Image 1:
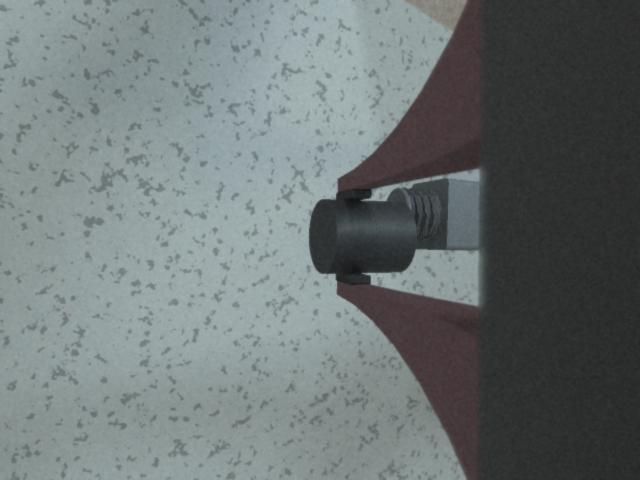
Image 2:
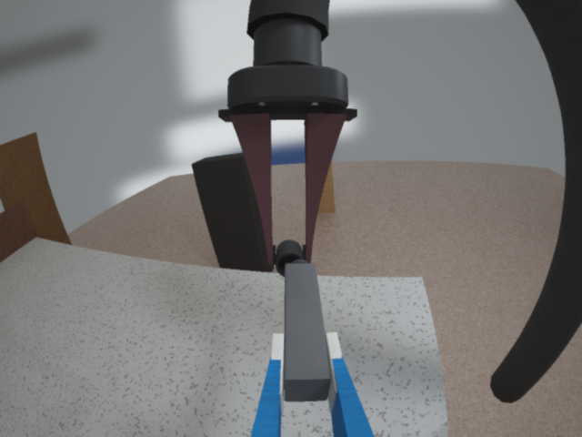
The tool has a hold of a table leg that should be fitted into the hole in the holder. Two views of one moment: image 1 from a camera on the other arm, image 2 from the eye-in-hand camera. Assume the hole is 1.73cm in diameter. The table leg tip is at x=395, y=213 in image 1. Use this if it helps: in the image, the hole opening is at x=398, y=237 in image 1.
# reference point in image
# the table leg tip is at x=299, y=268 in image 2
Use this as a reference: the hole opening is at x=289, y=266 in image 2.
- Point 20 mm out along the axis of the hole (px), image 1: x=455, y=237
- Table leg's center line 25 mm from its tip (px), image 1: x=466, y=217
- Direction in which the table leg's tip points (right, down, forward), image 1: [-0.93, -0.03, -0.36]
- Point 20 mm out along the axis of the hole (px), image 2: x=290, y=281
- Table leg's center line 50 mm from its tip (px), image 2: x=302, y=312
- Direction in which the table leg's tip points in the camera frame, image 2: [0.00, -0.31, 0.95]
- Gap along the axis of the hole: 0.3 mm
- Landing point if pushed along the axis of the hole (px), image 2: x=299, y=268
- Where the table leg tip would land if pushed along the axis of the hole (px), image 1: x=394, y=213

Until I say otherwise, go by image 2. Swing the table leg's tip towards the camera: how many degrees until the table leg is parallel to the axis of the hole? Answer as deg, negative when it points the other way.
1

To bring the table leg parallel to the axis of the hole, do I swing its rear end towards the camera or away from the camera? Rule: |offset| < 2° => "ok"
ok

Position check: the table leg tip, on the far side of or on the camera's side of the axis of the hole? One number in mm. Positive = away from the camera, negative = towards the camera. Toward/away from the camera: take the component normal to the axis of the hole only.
2.8

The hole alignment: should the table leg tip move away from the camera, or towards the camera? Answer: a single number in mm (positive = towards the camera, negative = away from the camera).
2.8

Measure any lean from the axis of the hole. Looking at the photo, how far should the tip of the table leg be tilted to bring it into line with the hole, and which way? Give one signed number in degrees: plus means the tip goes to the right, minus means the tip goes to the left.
-2°

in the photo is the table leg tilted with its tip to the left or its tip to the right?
right

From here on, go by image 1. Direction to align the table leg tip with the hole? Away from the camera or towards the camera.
Towards

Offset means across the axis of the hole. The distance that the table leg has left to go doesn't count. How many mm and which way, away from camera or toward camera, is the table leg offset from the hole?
2.4 mm away from the camera.
